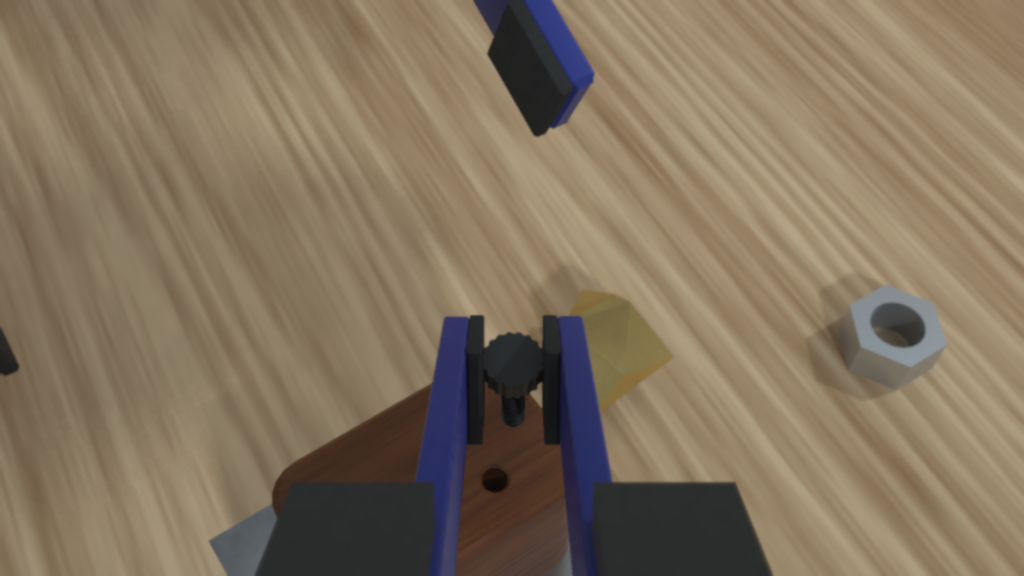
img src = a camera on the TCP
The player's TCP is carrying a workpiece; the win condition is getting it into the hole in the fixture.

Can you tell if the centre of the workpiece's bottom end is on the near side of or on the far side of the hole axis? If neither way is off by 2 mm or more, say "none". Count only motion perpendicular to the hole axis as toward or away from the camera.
none

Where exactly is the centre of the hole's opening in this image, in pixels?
(494, 478)

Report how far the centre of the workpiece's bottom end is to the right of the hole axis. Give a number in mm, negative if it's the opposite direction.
3.1

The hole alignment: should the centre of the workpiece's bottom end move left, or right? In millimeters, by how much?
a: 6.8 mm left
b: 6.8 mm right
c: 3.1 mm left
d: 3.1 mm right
c

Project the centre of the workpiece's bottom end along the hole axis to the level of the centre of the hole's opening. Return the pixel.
(511, 478)

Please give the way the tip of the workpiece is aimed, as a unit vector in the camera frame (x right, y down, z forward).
[0.00, 0.56, 0.83]

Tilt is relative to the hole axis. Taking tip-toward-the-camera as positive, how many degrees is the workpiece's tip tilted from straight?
-2 degrees

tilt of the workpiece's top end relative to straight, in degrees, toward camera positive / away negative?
+2°

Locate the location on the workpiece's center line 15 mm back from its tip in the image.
(513, 372)

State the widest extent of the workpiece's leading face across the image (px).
24 px

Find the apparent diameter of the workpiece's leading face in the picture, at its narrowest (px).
21 px

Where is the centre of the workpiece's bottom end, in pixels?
(513, 417)

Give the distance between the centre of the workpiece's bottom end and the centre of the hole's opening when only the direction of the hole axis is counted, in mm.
23.2 mm
